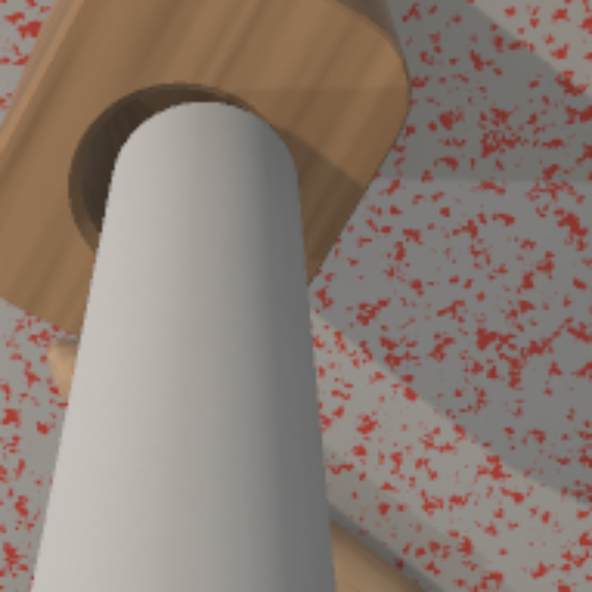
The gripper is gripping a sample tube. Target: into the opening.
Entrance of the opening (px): [181, 188]
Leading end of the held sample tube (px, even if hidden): [205, 184]
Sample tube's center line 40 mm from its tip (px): [190, 474]
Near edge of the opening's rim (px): [187, 94]
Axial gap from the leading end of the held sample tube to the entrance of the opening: 1.7 mm
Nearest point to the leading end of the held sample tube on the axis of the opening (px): [180, 197]
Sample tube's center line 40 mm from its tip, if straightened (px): [190, 474]

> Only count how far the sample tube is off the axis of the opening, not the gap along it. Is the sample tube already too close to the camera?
Yes

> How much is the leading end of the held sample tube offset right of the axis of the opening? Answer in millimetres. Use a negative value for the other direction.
2.4

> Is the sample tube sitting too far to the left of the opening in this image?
No
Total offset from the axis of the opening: 2.9 mm
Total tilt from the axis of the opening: 0 deg
